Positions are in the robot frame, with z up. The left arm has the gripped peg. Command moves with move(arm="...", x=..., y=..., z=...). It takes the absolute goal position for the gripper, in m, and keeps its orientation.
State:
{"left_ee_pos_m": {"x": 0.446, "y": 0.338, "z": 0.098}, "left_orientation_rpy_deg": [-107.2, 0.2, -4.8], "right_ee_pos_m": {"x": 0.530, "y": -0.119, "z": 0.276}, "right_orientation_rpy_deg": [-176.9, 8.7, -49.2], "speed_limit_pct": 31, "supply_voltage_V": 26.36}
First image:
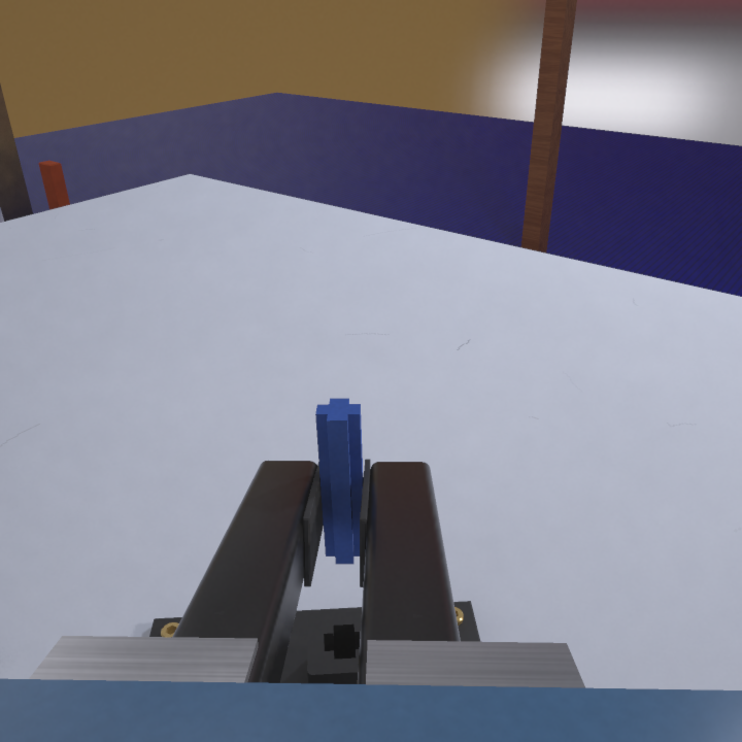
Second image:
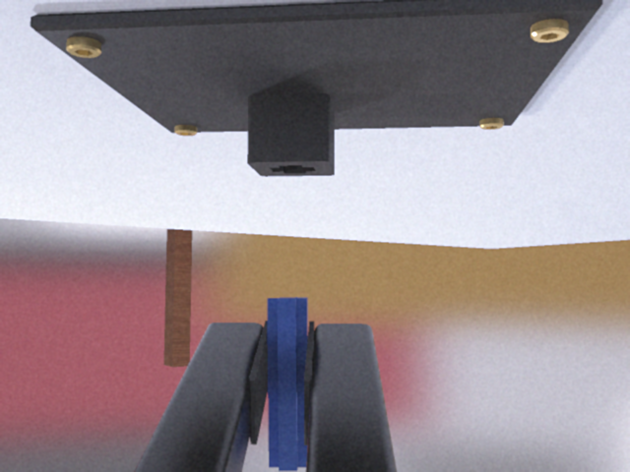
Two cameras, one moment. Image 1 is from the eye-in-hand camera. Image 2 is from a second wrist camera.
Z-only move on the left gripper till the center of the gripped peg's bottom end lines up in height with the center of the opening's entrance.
move(arm="left", x=0.446, y=0.338, z=0.073)
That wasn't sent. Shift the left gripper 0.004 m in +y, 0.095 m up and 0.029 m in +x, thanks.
move(arm="left", x=0.475, y=0.342, z=0.193)
